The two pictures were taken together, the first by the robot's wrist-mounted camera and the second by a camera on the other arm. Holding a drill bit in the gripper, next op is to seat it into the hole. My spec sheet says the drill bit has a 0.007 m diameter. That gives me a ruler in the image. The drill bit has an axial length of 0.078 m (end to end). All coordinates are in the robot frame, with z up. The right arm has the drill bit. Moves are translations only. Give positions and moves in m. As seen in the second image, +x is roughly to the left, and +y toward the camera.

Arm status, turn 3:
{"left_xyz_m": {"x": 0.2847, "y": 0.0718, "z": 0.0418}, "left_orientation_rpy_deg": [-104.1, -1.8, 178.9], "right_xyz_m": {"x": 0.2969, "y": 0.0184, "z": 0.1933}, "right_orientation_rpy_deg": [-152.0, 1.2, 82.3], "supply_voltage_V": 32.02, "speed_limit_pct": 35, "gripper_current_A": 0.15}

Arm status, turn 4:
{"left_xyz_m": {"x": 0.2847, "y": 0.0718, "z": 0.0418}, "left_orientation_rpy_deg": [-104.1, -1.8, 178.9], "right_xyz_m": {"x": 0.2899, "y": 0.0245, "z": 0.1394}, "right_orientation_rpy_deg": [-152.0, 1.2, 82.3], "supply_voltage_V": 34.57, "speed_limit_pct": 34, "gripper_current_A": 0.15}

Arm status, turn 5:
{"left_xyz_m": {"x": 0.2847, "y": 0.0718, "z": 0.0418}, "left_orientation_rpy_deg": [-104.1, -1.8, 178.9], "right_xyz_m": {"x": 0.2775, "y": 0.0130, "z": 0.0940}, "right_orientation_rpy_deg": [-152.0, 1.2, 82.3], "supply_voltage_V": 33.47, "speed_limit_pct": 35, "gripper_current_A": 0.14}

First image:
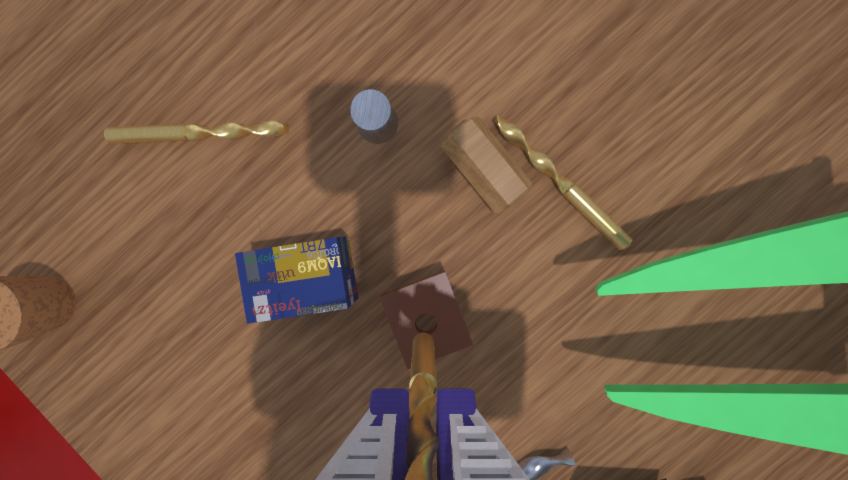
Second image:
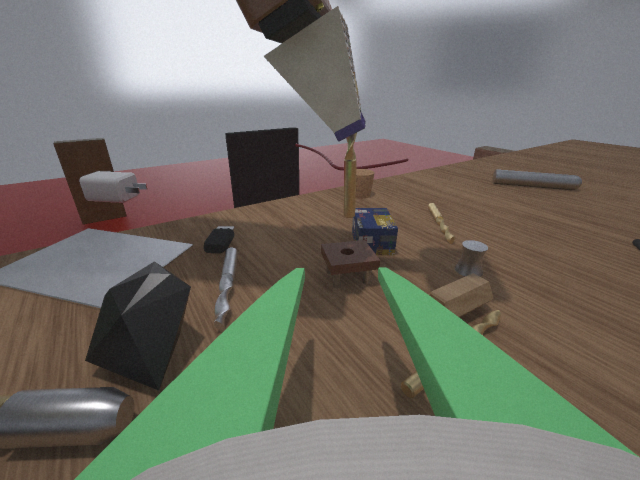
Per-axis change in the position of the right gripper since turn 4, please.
{"x": -0.0124, "y": -0.0115, "z": -0.0454}
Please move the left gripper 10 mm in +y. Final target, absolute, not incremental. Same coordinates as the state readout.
{"x": 0.2847, "y": 0.0818, "z": 0.0418}
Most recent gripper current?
0.14 A
